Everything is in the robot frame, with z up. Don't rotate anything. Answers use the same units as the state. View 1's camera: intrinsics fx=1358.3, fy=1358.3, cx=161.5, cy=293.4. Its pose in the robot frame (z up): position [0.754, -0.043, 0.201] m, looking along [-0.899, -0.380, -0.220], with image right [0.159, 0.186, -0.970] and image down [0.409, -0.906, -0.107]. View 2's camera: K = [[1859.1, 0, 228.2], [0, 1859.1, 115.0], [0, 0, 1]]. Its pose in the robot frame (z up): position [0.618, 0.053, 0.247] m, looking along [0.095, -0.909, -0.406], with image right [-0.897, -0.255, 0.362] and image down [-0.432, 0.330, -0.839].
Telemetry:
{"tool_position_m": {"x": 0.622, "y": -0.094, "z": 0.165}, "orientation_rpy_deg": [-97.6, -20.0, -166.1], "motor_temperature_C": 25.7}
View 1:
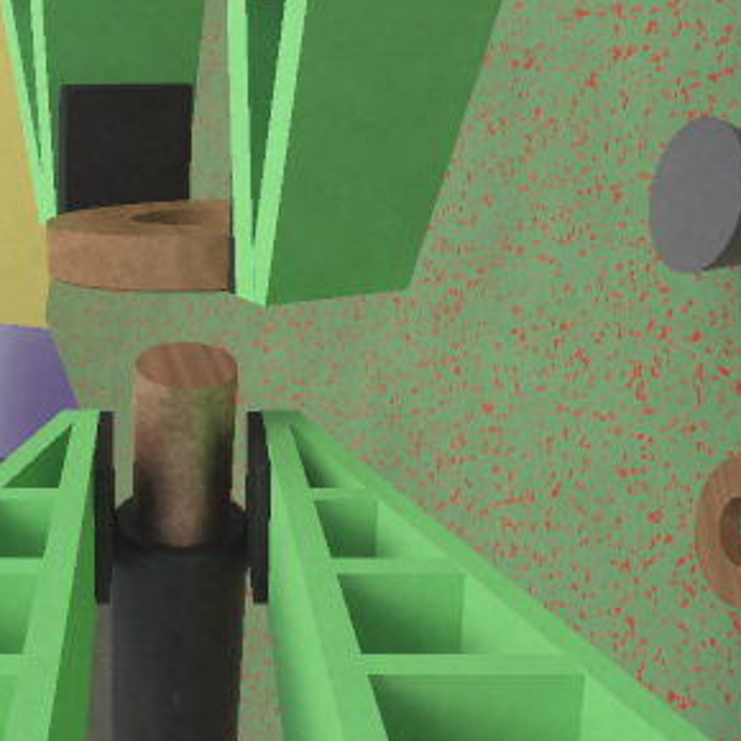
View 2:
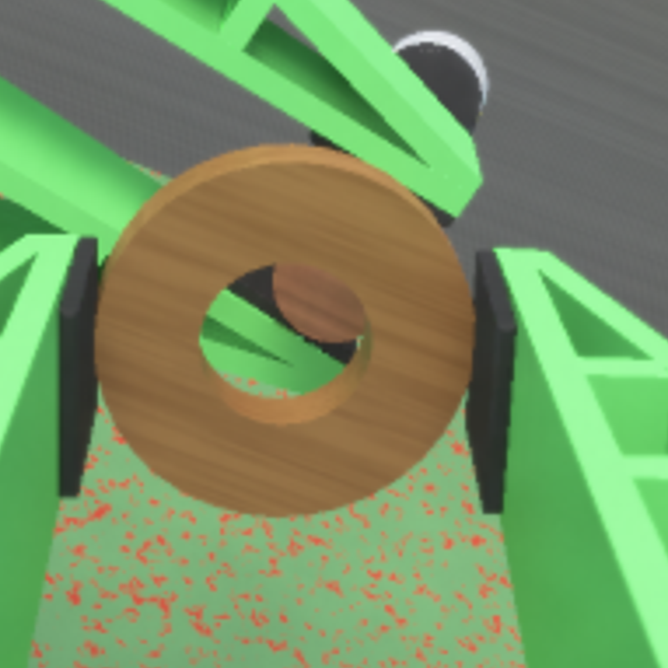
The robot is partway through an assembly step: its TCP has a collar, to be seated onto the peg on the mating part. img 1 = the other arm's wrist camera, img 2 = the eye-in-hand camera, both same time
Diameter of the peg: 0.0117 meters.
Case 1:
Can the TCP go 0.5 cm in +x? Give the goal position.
{"x": 0.627, "y": -0.094, "z": 0.165}
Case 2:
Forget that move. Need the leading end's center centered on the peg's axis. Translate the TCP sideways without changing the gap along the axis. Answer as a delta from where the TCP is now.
{"x": -0.003, "y": 0.000, "z": 0.001}
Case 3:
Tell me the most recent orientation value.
[-97.6, -20.0, -166.1]
